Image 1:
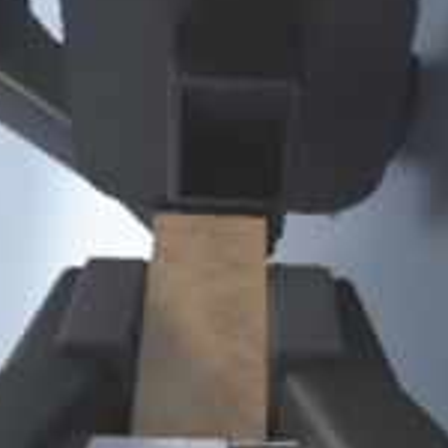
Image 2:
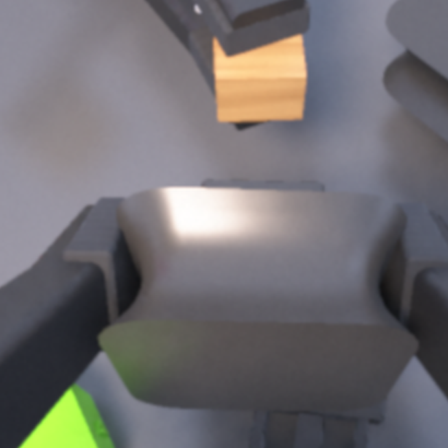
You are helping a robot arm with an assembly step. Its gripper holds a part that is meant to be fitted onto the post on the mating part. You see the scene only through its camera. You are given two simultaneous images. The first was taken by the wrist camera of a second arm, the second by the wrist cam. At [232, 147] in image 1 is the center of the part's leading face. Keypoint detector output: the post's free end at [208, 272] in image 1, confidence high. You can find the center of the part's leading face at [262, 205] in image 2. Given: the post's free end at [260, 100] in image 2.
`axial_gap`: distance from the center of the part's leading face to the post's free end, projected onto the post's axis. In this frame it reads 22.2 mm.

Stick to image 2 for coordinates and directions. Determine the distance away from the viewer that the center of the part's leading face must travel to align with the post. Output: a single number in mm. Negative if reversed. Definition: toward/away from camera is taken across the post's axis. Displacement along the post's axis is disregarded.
-2.2
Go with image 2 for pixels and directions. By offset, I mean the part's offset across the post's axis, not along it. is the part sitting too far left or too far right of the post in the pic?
too far left
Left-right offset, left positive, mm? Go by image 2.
1.2 mm
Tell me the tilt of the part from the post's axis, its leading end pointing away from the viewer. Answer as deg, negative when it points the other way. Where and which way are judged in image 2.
0
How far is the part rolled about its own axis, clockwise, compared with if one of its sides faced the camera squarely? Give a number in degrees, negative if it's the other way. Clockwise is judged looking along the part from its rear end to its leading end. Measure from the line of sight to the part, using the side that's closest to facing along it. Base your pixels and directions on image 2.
0
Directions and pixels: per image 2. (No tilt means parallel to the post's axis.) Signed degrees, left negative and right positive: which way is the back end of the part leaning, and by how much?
-5°
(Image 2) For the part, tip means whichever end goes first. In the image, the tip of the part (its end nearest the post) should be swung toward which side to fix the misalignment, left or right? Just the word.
left
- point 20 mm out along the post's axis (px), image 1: [214, 163]
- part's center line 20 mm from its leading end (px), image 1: [236, 50]
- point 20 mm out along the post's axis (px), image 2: [267, 187]
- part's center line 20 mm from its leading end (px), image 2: [260, 307]
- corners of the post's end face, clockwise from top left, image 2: [215, 79], [306, 77], [301, 119], [218, 121]
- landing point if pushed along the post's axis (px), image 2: [255, 108]
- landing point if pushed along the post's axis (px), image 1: [228, 266]
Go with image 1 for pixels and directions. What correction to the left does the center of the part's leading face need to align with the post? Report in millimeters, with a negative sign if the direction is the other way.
+2.3
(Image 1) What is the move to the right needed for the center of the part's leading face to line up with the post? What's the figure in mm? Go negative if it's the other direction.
-2.3
